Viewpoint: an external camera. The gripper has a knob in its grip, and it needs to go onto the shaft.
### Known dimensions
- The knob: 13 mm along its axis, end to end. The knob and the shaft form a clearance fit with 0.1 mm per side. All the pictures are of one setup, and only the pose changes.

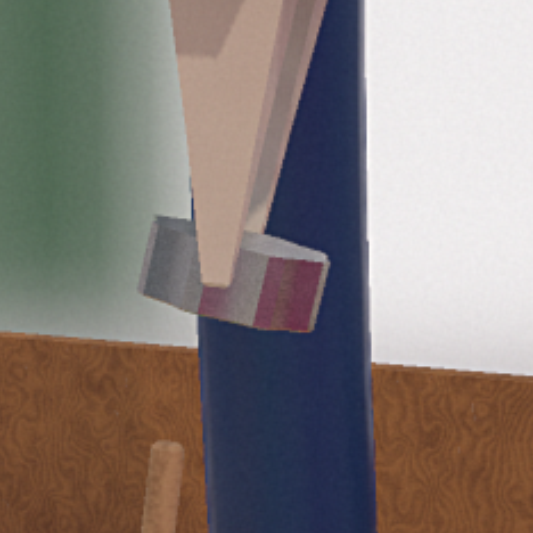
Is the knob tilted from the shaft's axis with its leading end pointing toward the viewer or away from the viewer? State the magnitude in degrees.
away, 0.7 degrees
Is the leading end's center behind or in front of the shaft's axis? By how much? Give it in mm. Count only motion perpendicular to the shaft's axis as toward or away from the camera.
in front, 0.4 mm
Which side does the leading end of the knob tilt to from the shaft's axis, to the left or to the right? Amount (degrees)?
left, 6.1 degrees

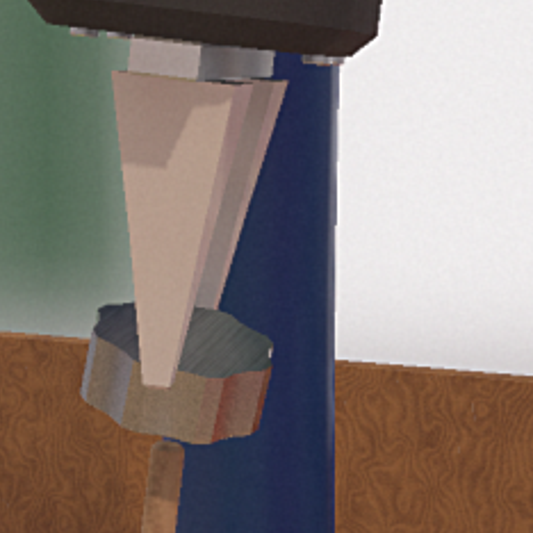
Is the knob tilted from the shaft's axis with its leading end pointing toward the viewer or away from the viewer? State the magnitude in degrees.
away, 13.8 degrees
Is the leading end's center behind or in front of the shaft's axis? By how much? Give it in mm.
in front, 4.4 mm
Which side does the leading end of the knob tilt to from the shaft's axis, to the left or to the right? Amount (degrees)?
left, 4.5 degrees

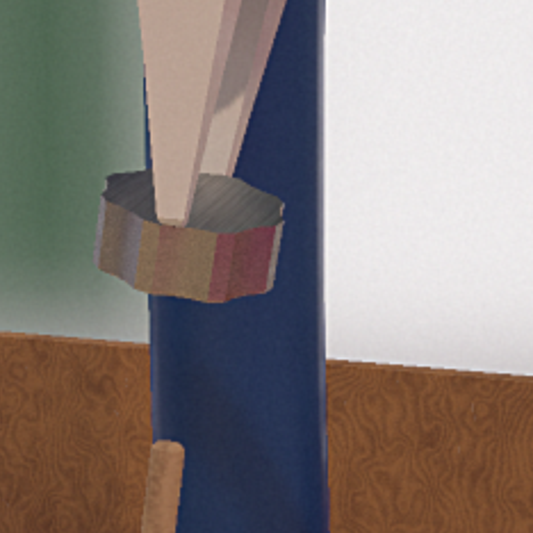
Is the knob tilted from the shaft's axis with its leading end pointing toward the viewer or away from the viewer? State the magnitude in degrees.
away, 14.0 degrees
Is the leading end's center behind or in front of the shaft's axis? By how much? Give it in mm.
in front, 1.1 mm
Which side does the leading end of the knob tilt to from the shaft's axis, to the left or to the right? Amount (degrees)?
left, 1.4 degrees
